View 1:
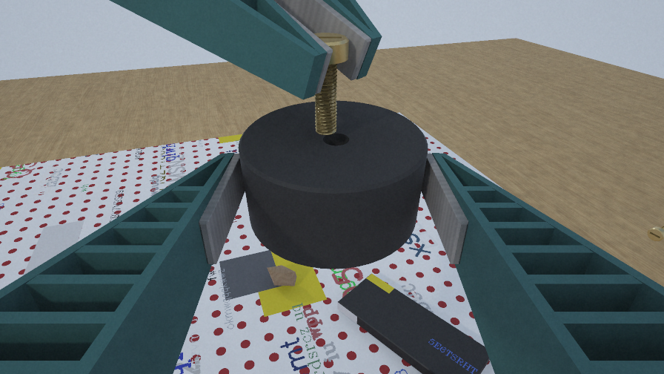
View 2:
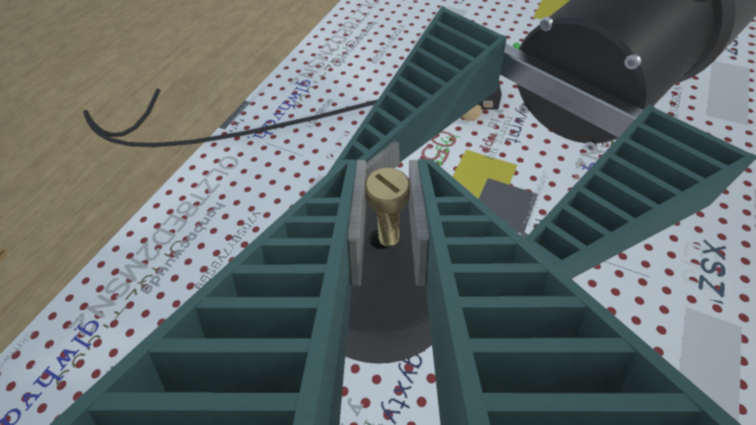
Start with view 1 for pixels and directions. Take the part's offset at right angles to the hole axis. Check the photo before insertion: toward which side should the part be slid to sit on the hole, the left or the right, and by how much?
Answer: The right, 3 mm
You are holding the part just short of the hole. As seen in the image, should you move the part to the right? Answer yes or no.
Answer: Yes
